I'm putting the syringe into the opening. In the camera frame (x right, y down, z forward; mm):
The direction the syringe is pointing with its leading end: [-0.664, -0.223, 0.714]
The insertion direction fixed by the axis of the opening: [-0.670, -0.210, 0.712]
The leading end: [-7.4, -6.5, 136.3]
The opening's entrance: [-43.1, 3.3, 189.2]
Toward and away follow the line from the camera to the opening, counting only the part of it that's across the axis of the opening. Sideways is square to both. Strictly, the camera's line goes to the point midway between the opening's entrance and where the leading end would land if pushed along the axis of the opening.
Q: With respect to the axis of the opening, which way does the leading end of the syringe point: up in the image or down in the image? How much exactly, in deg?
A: up, 0.8°
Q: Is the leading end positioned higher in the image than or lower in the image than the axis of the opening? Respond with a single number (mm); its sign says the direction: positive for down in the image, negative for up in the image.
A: -19.1
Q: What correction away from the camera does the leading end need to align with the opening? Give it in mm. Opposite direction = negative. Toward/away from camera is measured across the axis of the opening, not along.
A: 16.2
